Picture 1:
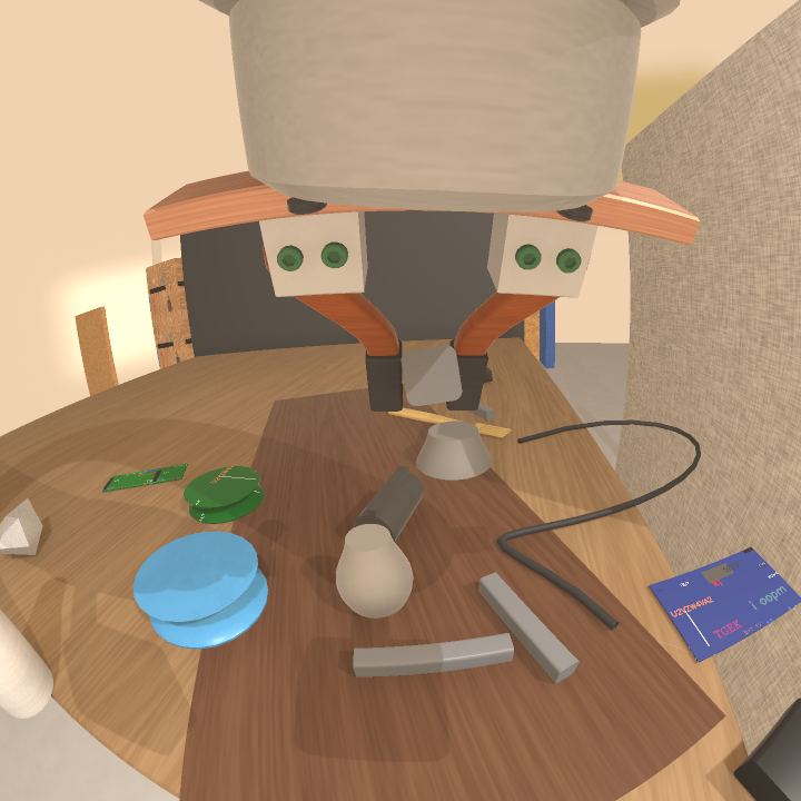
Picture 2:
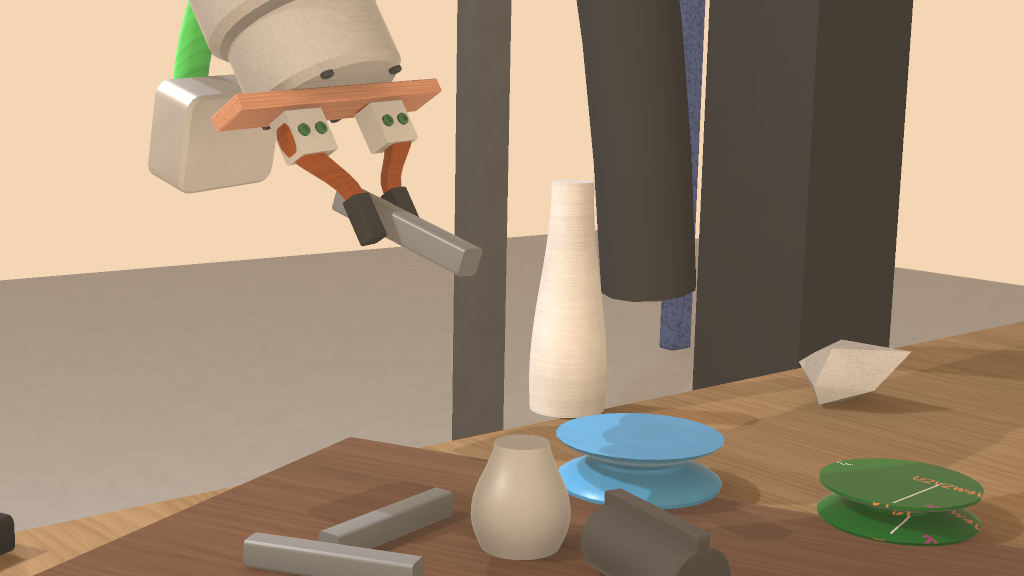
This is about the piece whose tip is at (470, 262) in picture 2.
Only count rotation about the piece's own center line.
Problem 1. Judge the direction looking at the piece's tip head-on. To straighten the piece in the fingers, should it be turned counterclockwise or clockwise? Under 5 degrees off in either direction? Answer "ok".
Counterclockwise
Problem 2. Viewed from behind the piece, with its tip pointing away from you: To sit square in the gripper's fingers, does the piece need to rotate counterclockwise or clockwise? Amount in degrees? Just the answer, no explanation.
Clockwise, 8.2 degrees
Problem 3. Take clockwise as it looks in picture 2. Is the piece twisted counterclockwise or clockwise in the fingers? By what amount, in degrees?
Clockwise, 8.2 degrees
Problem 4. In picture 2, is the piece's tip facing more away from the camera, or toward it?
Toward
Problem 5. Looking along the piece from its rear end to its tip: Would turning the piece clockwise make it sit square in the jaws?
Yes
